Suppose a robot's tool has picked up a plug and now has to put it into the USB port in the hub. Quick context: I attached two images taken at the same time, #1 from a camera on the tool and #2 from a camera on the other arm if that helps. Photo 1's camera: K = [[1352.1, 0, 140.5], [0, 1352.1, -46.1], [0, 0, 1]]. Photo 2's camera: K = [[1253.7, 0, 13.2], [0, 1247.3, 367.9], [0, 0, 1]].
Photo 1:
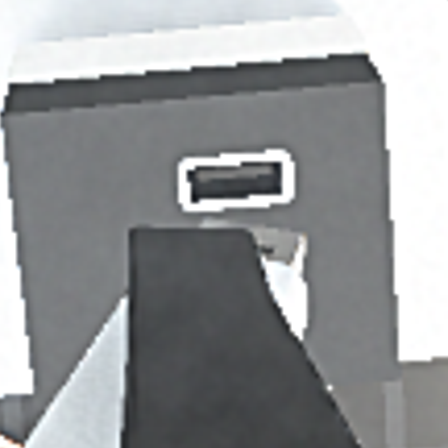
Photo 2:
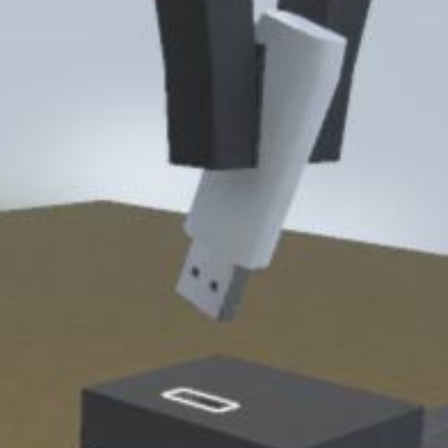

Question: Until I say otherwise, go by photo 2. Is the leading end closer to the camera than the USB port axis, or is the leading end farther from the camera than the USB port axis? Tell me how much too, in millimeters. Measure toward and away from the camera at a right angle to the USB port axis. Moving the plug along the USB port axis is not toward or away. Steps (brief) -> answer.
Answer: Photo 2: leading end at [203, 305], USB port at [200, 400]
Photo 1: leading end at [253, 242], USB port at [235, 181]
Let g be the gap along the axis, d the offset away from photo 2's camera, and s the offset to the right in photo 2
s ≈ -0.3 mm
In photo 2 it looks 17.6 mm out along the axis: 0.96 g + 0.29 d = 17.6
In photo 1 it looks 7.2 mm out along the axis: 0.38 g + 0.77 d + 0.51 s = 7.2
Solving: g = 18.2 mm, d = 0.6 mm
Answer: Farther, 0.6 mm
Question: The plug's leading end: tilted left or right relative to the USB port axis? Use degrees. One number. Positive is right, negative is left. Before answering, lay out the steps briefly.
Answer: Leading end at [203, 305]
50 mm back along its center line: [297, 44]
If it were straight, that would be at [220, 27]
The difference has a component of 76.7 px right
At about 5.96 px/mm, that's 76.7 / 5.96 = 12.9 mm
Its rear end leans asin(12.9 / 50) = 15° that way, so its leading end points left
Answer: -15
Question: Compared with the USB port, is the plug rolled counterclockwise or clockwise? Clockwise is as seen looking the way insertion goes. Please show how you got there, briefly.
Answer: Across its leading end, its midline runs from [183, 290] to [224, 321]
Matched to the USB port, that would run from [181, 290] to [227, 321]
So it's rolled about 7° clockwise
Answer: Clockwise
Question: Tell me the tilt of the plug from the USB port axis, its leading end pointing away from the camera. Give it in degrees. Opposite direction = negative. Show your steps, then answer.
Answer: If it were straight, the plug would be seen about 78° from end-on
It's seen about 67° from end-on
Its rear end leans 78 - 67 = 11° closer to the camera, so its leading end points farther from the camera
Answer: 11
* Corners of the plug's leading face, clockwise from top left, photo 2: [174, 290], [192, 289], [233, 320], [215, 322]
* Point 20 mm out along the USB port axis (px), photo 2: [206, 296]
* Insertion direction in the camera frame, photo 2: [-0.02, 0.96, 0.27]
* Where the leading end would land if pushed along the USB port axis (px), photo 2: [198, 399]
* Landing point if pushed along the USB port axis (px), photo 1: [241, 182]
